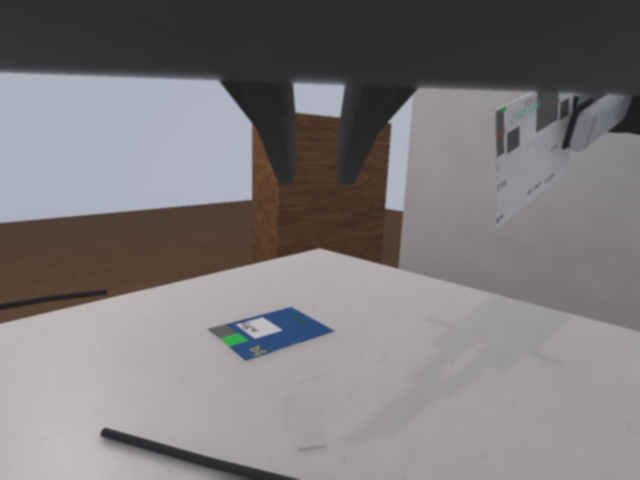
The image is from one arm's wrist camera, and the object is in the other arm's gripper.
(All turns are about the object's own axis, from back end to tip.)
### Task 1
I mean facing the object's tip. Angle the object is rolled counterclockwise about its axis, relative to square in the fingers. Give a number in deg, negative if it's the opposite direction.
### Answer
12.6
